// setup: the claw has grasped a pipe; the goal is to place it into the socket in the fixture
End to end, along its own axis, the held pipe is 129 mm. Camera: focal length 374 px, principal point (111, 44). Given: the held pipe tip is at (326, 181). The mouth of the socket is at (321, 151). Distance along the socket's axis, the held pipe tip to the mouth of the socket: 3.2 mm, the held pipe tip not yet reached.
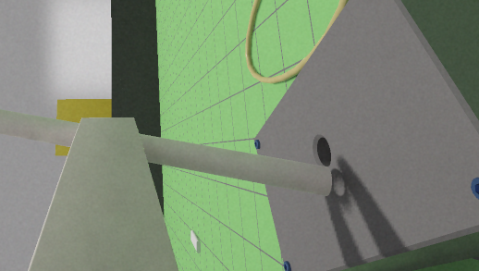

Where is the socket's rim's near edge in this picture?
(328, 151)
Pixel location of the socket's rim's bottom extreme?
(323, 166)
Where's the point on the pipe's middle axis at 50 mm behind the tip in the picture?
(167, 152)
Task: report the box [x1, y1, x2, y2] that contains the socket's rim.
[314, 137, 329, 166]
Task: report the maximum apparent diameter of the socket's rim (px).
29 px
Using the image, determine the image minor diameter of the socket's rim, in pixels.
14 px
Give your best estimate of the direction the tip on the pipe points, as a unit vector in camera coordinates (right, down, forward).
[0.97, 0.13, -0.20]
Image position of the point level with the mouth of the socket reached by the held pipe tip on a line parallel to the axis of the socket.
(336, 181)
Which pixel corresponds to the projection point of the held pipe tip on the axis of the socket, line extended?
(311, 151)
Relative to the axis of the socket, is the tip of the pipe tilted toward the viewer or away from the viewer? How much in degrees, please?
toward, 8 degrees
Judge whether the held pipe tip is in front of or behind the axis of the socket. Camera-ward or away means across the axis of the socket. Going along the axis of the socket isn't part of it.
in front
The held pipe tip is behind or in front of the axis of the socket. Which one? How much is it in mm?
in front, 6.2 mm
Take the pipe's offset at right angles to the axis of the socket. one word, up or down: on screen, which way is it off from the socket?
down
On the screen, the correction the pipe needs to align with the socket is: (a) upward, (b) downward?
(a) upward
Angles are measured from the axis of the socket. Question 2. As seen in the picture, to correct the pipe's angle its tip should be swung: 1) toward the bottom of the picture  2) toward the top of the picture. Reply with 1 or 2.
2
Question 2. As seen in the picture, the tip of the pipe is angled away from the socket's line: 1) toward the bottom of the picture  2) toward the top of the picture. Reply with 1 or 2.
1
